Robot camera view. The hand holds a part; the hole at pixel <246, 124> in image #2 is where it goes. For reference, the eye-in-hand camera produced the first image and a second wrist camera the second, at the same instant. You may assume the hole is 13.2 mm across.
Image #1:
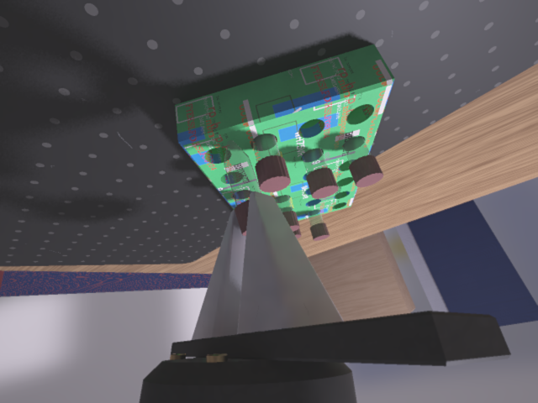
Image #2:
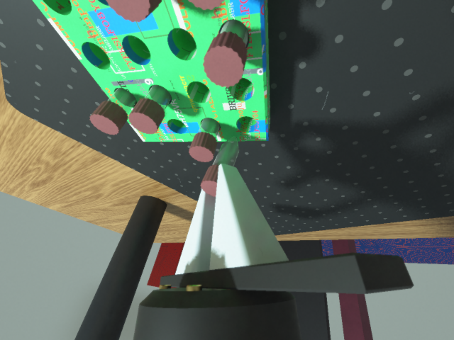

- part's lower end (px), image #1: (230, 141)
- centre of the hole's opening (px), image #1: (218, 155)
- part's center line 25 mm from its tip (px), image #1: (246, 190)
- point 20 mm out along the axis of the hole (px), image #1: (223, 191)
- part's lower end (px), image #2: (234, 138)
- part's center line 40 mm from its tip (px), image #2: (215, 185)
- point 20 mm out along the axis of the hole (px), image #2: (242, 149)
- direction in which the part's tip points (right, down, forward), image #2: [0.26, -0.74, 0.62]
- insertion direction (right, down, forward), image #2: [0.16, -0.82, 0.55]
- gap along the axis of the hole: 1.7 mm
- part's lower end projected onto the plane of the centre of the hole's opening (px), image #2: (235, 136)
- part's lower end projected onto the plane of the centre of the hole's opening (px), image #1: (229, 139)

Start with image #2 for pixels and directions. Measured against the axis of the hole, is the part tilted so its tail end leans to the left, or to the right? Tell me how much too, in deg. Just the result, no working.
left, 7°

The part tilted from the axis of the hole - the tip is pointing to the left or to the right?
right

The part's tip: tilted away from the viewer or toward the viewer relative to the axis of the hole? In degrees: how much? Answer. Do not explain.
away, 5°

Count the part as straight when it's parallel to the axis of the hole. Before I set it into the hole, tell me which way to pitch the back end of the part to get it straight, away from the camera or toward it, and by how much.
Away from the camera by 5°

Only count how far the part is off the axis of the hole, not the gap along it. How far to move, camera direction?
11.8 mm toward the camera.

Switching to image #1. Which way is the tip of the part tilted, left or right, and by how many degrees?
Left, 7 degrees
